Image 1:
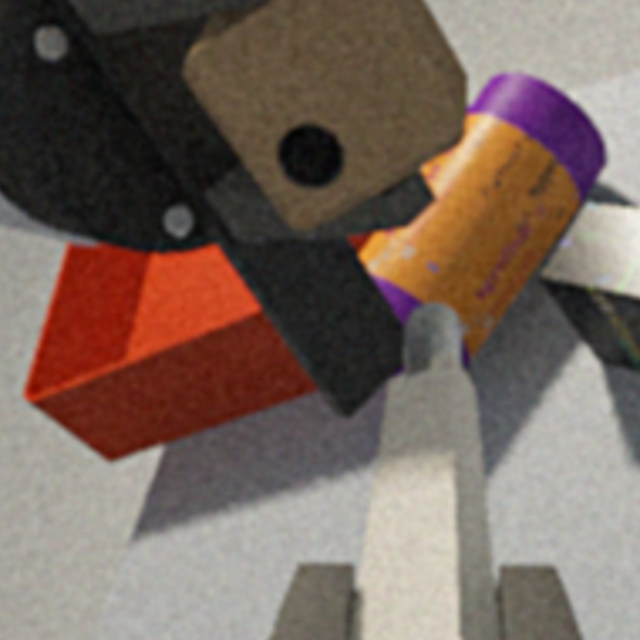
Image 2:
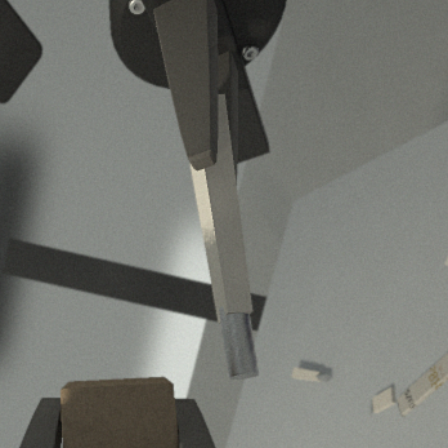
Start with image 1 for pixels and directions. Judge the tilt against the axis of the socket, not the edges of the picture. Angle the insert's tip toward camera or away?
toward
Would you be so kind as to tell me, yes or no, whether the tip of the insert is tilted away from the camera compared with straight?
Yes
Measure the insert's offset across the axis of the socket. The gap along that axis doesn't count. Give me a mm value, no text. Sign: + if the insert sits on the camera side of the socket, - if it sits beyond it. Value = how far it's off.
-22.0
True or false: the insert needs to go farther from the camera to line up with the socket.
False
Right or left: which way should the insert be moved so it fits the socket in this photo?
left
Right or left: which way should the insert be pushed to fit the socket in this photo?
It should be pushed to the left.
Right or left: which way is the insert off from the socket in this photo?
It's off to the right.
